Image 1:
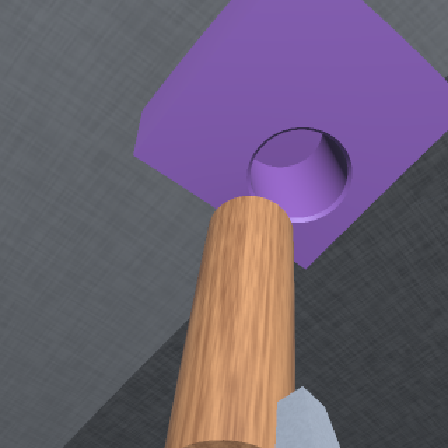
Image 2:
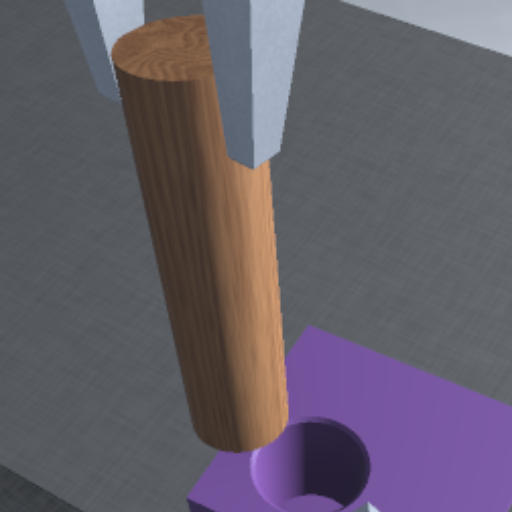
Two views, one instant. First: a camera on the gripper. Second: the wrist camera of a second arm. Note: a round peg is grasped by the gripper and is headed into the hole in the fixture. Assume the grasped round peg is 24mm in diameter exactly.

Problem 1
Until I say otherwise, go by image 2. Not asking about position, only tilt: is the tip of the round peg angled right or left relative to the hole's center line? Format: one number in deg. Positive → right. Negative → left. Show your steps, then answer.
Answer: Tip at (240, 416)
50 mm back along its center line: (214, 241)
If it were straight, that would be at (220, 263)
The difference has a component of 5.1 px left
At about 5.13 px/mm, that's 5.1 / 5.13 = 1.0 mm
Its tail end leans asin(1.0 / 50) = 1° that way, so its tip points right
Final answer: 1
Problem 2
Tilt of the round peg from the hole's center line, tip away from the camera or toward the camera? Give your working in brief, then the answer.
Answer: If it were straight, the round peg would be seen about 36° from end-on
It's seen about 44° from end-on
Its tail end leans 44 - 36 = 8° away from the camera, so its tip points toward the camera
Final answer: toward
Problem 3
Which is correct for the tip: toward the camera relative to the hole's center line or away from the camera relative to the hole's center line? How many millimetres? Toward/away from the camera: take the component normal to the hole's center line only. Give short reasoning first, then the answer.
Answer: Image 2: tip at (240, 416), hole at (310, 464)
Image 1: tip at (250, 233), hole at (300, 176)
Let g be the gap along the axis, d the offset away from image 2's camera, and s the offset to the right in image 2
s ≈ -16.5 mm
In image 2 it looks 12.2 mm out along the axis: 0.54 g + 0.84 d + 0.07 s = 12.2
In image 1 it looks 10.3 mm out along the axis: 0.44 g - 0.42 d - 0.79 s = 10.3
Solving: g = 5.6 mm, d = 12.3 mm
Final answer: 12.3 mm away
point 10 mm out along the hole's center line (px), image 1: (305, 192)
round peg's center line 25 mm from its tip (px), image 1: (245, 283)
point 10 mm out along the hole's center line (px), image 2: (310, 442)
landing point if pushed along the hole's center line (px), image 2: (242, 428)
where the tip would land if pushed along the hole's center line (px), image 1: (248, 224)
